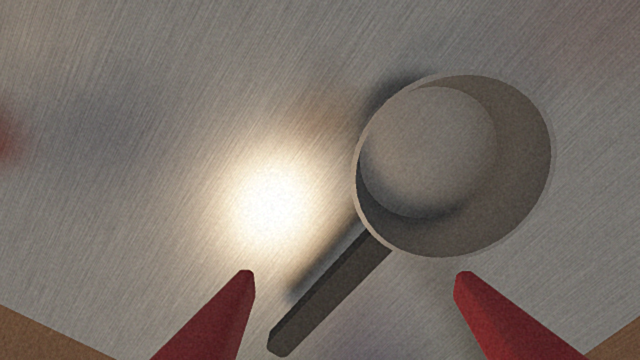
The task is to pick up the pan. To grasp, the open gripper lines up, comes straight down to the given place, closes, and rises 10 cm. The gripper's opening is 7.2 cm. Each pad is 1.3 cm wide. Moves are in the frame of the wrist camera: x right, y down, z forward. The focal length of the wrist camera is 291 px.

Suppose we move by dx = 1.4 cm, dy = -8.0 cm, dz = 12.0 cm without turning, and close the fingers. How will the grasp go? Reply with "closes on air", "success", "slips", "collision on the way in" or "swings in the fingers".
swings in the fingers
